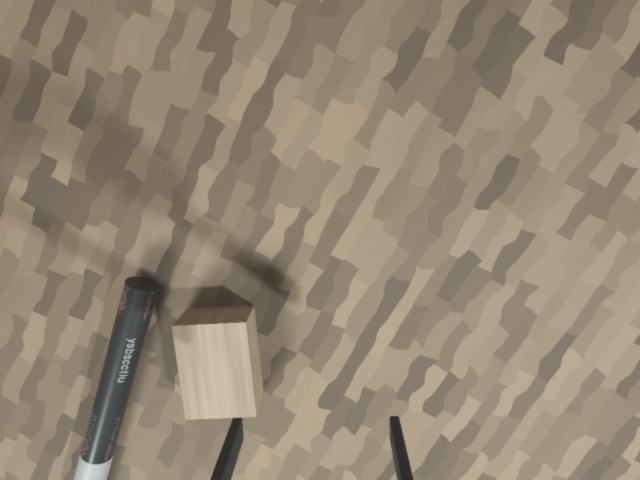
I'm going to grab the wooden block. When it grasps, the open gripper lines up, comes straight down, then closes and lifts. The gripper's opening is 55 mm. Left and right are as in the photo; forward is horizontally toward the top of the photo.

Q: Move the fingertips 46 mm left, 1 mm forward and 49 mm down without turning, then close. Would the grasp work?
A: Yes

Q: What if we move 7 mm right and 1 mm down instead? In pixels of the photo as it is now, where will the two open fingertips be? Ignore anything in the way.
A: (261, 426) and (406, 425)

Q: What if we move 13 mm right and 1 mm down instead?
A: (277, 425) and (423, 424)
